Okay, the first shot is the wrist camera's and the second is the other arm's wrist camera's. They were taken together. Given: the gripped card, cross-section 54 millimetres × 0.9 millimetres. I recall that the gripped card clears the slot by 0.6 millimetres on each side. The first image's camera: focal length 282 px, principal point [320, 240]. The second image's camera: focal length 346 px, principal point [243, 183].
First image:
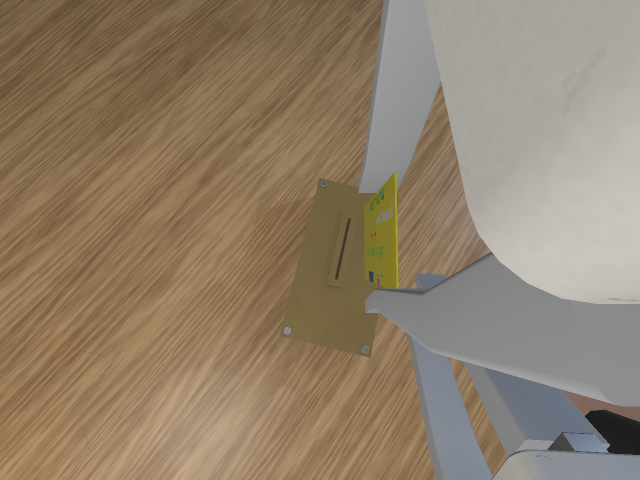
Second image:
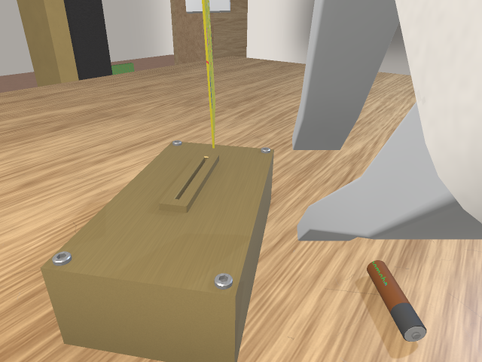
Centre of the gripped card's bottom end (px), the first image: [365, 242]
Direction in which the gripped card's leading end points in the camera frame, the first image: [0.00, 0.07, 1.00]
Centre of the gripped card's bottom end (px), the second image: [214, 122]

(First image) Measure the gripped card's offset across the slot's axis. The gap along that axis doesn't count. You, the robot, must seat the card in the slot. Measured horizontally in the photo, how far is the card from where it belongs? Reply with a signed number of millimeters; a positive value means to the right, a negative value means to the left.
+12.5 mm

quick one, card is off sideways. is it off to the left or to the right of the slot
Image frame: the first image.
to the right
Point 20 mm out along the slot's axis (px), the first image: [346, 242]
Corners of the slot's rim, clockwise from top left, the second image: [204, 156], [207, 157], [178, 198], [174, 198]
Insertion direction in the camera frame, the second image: [-0.02, 0.89, 0.45]
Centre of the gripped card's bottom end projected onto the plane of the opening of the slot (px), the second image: [215, 177]

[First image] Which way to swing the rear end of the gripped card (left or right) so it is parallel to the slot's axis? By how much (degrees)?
Right, 2.2 degrees

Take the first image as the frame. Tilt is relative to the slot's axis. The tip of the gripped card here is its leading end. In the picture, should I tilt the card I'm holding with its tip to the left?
Yes
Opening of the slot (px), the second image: [193, 175]

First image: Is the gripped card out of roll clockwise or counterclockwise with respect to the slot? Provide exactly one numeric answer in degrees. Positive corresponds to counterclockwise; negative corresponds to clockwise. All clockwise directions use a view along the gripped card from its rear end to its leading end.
+13.3

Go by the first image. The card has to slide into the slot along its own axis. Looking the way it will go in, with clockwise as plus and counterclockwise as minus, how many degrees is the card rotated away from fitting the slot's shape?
-13.3°
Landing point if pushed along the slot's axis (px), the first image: [357, 250]
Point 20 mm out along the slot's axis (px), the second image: [191, 141]

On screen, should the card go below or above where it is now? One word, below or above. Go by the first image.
above

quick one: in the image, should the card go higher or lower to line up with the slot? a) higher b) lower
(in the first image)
a
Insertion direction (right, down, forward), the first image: [-0.04, 0.23, 0.97]
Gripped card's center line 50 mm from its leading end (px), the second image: [207, 17]
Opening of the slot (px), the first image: [343, 247]

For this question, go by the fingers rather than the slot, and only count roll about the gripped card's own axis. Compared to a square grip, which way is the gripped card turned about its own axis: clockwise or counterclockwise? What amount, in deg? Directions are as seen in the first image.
0.0 degrees

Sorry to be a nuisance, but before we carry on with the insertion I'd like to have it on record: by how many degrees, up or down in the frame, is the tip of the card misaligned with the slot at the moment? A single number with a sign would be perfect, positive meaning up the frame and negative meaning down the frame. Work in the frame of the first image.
+9.3°
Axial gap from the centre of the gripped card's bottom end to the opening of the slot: 31.9 mm

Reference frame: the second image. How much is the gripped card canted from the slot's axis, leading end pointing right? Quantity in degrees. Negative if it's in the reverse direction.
+2.8

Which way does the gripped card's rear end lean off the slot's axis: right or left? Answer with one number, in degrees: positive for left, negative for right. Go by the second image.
+2.8
